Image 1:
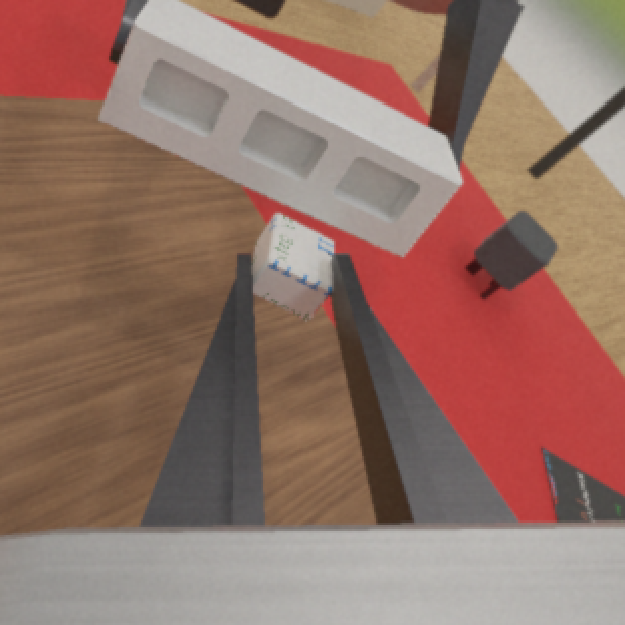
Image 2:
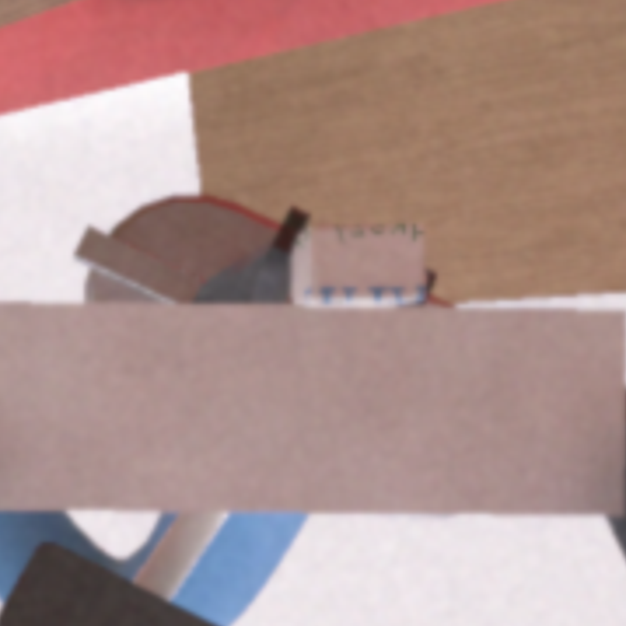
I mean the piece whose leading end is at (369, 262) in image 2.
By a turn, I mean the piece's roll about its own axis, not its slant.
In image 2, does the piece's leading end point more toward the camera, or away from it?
toward
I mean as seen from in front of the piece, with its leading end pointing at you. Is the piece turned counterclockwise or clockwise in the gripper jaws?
counterclockwise
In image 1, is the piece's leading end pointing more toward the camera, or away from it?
away
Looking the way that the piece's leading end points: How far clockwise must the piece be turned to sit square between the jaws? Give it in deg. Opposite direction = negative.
-27
